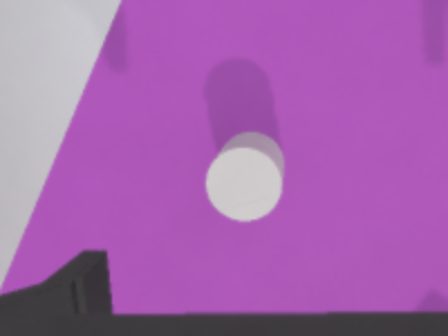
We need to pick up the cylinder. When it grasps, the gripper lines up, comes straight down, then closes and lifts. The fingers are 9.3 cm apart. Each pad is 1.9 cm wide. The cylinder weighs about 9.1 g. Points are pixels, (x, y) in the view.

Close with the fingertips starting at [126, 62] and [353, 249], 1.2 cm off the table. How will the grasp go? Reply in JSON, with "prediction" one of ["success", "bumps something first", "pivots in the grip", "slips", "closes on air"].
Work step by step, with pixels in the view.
Way in: clear.
The fingers overlap it by 1.5 cm from their tips.
Width at the pads: 2.1 cm
Once gripped, the pads press on it head-on.
Weight: about 9.1 g
Center of mass: [248, 173], 0.3 cm horizontally from the middle of where it's gripped
The pads can hold that.
Answer: {"prediction": "success"}
